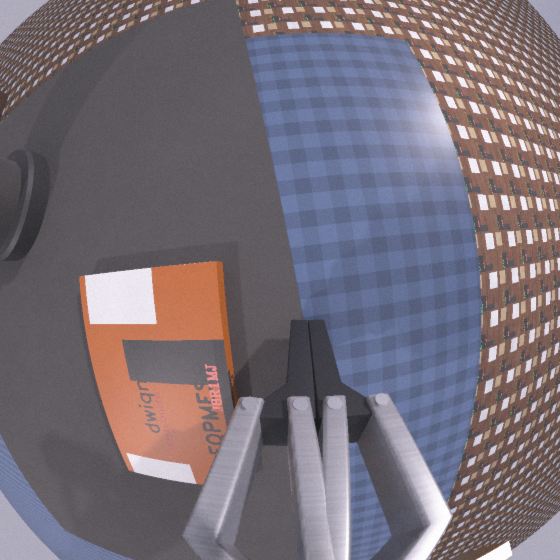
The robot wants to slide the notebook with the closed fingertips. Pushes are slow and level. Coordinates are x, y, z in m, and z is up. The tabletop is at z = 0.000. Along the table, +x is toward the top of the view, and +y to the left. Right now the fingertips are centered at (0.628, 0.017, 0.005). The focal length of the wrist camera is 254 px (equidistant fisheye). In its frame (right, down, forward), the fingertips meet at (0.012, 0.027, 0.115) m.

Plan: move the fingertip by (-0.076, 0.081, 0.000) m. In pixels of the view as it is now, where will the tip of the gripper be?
(166, 449)

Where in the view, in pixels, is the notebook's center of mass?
(159, 390)

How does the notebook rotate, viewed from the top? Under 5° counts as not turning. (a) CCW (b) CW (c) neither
b

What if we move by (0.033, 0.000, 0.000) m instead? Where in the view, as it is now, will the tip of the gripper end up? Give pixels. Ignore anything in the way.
(307, 266)
